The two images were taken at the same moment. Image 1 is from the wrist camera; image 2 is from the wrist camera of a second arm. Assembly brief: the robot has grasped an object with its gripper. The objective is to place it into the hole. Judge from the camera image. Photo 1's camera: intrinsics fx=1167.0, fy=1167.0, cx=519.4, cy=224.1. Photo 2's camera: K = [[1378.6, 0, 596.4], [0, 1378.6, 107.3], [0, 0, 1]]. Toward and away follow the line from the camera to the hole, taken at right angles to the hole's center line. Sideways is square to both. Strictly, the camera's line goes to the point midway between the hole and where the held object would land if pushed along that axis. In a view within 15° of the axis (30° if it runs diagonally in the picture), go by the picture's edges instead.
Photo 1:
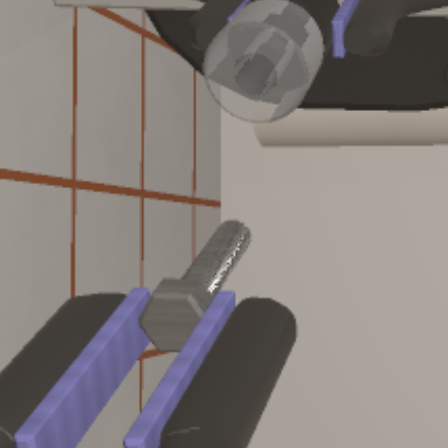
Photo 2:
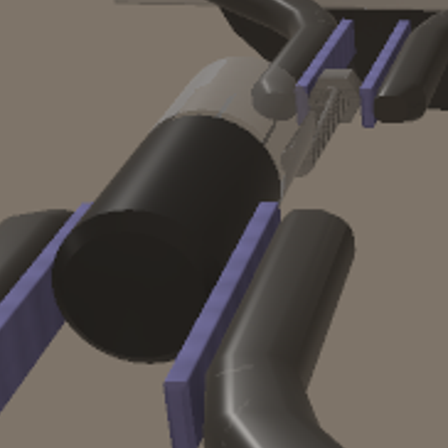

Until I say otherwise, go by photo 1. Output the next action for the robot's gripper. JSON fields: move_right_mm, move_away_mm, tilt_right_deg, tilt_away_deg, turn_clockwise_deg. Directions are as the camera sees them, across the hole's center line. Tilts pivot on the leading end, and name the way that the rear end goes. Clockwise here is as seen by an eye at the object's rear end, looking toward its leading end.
{"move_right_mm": -5.6, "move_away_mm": -8.4, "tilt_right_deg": 3, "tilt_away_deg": -1, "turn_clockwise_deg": 0}
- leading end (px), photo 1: (234, 235)
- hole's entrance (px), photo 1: (255, 74)
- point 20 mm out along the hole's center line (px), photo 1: (207, 142)
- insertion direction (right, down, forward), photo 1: [-0.02, -0.38, 0.92]
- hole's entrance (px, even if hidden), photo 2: (249, 117)
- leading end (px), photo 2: (296, 162)
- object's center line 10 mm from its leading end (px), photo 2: (323, 117)
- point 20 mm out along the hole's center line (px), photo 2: (303, 32)
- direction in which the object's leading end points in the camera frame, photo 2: [-0.06, 0.38, -0.92]
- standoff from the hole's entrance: 0.0147 m
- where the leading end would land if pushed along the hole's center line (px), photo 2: (256, 239)
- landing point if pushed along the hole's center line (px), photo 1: (265, 175)
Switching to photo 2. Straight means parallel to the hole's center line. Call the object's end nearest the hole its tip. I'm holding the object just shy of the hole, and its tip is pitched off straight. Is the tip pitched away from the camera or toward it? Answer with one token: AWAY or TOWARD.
AWAY
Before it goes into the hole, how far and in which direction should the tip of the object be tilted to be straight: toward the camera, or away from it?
2° toward the camera
